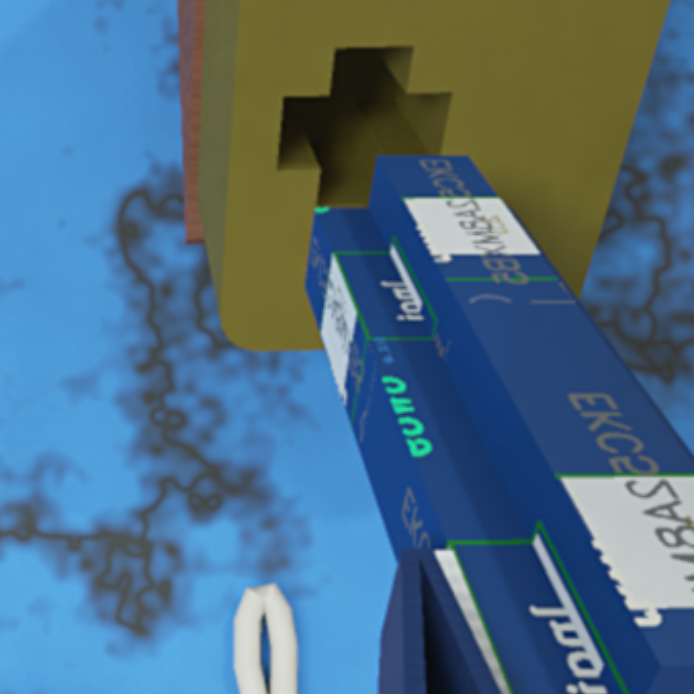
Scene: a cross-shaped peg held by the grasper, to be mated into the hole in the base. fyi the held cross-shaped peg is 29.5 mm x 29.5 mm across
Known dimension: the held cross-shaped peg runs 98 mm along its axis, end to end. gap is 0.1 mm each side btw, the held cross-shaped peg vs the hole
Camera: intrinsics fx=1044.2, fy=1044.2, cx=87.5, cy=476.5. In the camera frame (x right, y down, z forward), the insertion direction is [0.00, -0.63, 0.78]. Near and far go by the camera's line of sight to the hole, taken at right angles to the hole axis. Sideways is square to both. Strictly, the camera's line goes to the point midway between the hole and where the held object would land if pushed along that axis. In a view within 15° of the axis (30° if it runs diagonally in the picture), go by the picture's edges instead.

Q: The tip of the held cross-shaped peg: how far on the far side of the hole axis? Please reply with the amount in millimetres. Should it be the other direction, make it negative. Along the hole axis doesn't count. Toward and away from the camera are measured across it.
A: 3.6

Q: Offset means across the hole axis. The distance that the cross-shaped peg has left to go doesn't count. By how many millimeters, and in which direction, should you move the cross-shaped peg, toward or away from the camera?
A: 3.6 mm toward the camera

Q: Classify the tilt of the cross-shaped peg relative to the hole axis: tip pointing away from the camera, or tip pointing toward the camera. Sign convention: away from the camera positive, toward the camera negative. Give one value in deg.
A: 0

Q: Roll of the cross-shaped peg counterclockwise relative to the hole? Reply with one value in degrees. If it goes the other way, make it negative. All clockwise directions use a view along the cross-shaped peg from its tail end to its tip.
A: -1

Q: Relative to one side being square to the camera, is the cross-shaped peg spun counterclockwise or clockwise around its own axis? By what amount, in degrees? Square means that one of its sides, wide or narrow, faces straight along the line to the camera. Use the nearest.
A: 33° clockwise

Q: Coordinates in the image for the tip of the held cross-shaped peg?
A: [404, 247]

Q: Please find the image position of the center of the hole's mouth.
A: [362, 132]

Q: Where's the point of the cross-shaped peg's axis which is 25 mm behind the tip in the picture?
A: [447, 330]

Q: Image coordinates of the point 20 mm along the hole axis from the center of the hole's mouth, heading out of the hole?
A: [387, 177]

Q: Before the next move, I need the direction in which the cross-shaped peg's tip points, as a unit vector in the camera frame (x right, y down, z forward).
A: [0.00, -0.63, 0.78]

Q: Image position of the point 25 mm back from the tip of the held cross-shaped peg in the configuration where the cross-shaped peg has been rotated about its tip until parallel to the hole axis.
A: [447, 330]

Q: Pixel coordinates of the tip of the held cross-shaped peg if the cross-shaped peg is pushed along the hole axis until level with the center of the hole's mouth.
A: [357, 156]
